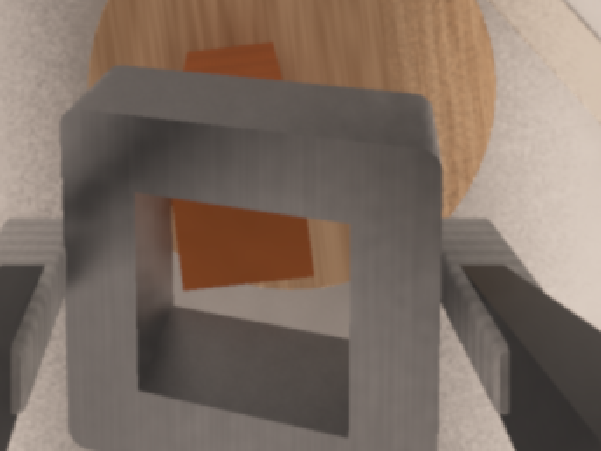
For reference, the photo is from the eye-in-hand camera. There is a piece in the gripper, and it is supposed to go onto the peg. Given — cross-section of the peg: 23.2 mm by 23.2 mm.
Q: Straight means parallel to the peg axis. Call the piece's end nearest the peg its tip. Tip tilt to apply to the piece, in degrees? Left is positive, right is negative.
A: +14°
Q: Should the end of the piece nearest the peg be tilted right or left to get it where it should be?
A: left
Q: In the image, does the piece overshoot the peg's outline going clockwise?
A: Yes.
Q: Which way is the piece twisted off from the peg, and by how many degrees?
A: Clockwise, 7°
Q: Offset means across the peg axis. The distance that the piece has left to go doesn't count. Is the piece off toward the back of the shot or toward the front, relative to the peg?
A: Toward the front
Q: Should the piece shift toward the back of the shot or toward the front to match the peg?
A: Toward the back
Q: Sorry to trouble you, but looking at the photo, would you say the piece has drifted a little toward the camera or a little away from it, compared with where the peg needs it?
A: toward
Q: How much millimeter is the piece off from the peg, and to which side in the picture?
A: 2.9 mm to the right
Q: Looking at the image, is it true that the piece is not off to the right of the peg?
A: No
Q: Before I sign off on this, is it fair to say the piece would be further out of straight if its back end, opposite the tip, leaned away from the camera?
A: Yes
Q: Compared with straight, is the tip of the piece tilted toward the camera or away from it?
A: The tip is tilted 3° toward the camera.
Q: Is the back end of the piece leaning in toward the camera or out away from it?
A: away
